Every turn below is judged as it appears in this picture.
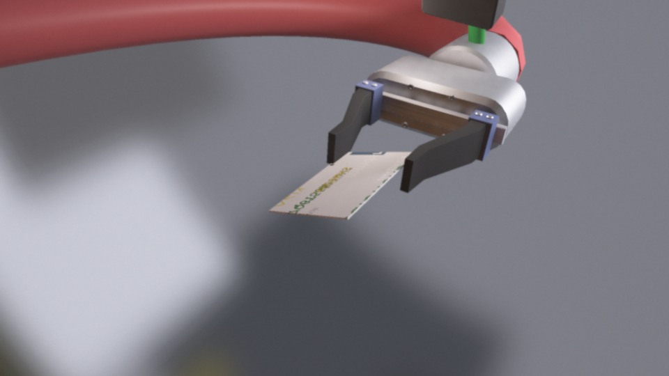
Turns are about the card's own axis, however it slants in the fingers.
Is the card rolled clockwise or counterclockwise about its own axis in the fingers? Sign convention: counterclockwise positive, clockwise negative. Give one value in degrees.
19
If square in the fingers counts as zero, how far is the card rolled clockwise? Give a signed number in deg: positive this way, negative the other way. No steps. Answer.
-19
